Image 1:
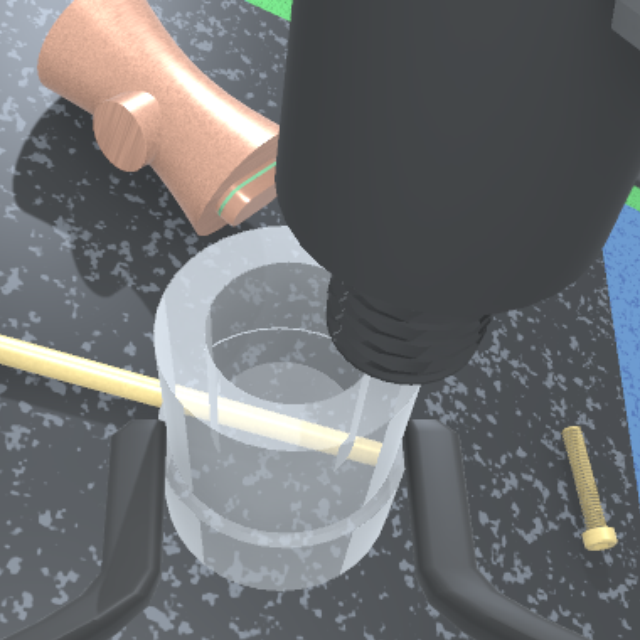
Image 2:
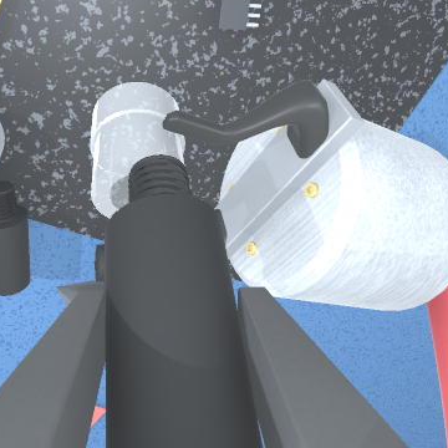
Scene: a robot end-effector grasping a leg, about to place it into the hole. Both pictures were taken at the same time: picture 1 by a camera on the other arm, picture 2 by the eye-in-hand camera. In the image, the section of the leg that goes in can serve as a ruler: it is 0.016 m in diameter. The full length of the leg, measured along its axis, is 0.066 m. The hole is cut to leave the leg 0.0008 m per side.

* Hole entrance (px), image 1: [291, 329]
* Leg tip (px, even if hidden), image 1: [402, 322]
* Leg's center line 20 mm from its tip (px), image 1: [446, 167]
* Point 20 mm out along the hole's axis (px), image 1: [305, 180]
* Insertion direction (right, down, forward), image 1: [-0.02, 0.47, 0.88]
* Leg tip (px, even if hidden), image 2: [158, 174]
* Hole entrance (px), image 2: [140, 194]
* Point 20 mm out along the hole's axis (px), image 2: [143, 255]
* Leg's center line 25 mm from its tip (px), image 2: [165, 256]
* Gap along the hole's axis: 1.8 mm
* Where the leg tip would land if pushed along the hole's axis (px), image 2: [157, 169]
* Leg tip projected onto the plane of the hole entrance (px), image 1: [400, 332]
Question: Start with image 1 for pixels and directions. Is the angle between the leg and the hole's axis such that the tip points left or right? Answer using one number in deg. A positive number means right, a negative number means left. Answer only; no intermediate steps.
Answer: 0.0
